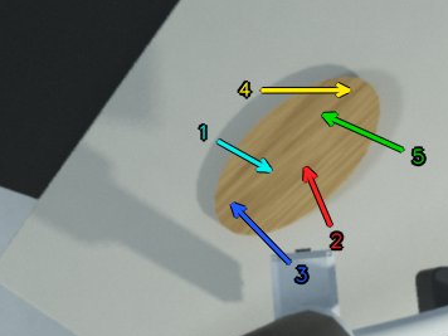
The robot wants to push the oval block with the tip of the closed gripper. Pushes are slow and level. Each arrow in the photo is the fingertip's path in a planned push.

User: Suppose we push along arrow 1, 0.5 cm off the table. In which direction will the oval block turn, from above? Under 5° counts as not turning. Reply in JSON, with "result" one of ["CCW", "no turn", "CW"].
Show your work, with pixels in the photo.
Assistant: The push goes from (219, 141) to (269, 169).
In the photo, it goes mostly right.
The center of mass is at (298, 155).
The push's line passes below the center of mass.
Pushing right, below the center of mass, turns it counterclockwise.
Answer: {"result": "CCW"}
